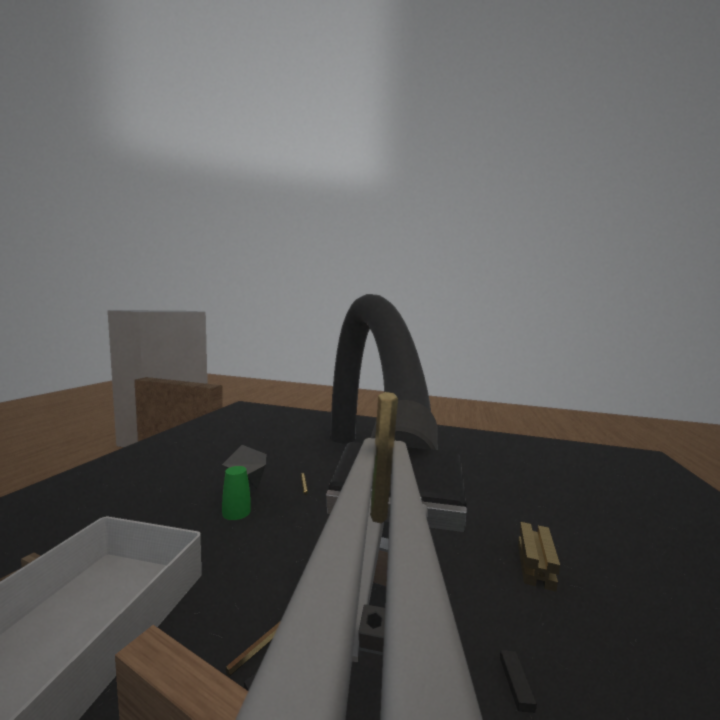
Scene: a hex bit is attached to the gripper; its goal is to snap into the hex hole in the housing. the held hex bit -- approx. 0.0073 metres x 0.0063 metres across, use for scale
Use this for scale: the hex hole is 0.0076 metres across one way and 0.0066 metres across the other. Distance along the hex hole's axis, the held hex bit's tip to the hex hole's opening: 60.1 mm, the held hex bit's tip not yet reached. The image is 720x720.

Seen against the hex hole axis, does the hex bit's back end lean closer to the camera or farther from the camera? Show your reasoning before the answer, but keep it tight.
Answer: Tip at [378, 517]
50 mm back along its center line: [386, 412]
If it were straight, that would be at [379, 409]
The difference has a component of 2.9 px closer to the camera
At about 1.23 px/mm, that's 2.9 / 1.23 = 2.4 mm
Its back end leans asin(2.4 / 50) = 3° that way, so its tip points farther from the camera
Final answer: closer

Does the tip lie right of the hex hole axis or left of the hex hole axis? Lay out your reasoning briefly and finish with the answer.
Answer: Tip at [378, 517], hex hole at [374, 619]
Gap along the axis ≈ 60.1 mm
Pushed straight in, it lands at [378, 620]
Its miss has a component of 3.6 px right
Scale that way ≈ 2.12 px/mm
Offset = 3.6 / 2.12 = 1.7 mm
Final answer: right

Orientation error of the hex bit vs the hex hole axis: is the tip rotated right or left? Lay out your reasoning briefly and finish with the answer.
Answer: Tip at [378, 517]
50 mm back along its center line: [386, 412]
If it were straight, that would be at [379, 409]
The difference has a component of 7.7 px right
At about 2.72 px/mm, that's 7.7 / 2.72 = 2.8 mm
Its back end leans asin(2.8 / 50) = 3° that way, so its tip points left
Final answer: left
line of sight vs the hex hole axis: 35 degrees
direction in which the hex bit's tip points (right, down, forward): [-0.04, 0.93, 0.36]
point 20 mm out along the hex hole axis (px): [374, 588]
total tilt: 4 degrees
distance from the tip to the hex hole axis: 1.7 mm
